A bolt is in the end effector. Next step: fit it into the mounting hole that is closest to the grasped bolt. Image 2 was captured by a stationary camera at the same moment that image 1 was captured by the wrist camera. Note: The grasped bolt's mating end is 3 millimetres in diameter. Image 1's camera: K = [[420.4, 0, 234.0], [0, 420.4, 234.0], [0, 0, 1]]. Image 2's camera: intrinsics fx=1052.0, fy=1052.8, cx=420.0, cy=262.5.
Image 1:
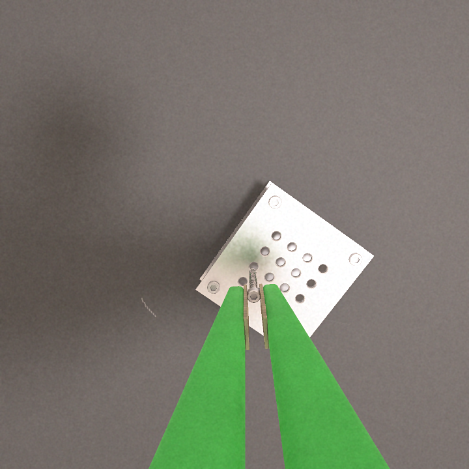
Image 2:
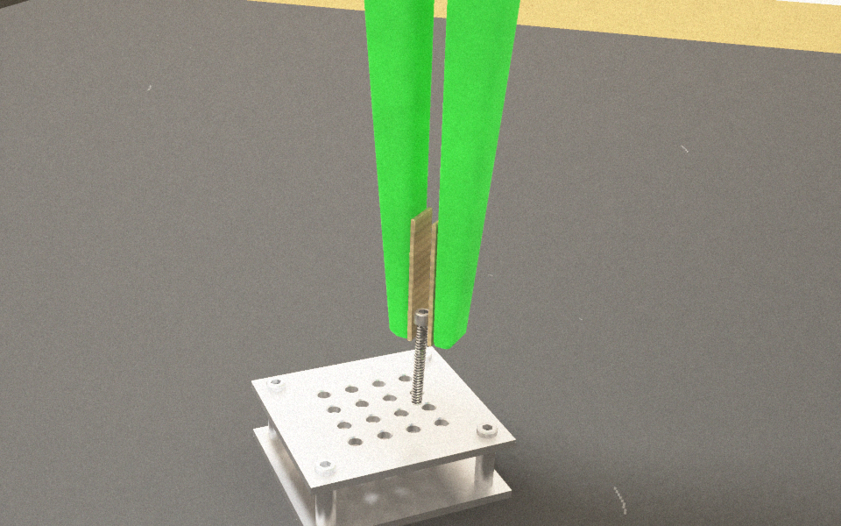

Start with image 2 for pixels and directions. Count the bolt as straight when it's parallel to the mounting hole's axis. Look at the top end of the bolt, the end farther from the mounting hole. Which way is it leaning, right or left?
Right
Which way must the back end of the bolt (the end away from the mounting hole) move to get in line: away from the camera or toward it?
Toward it
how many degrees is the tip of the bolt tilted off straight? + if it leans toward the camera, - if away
+3.6°
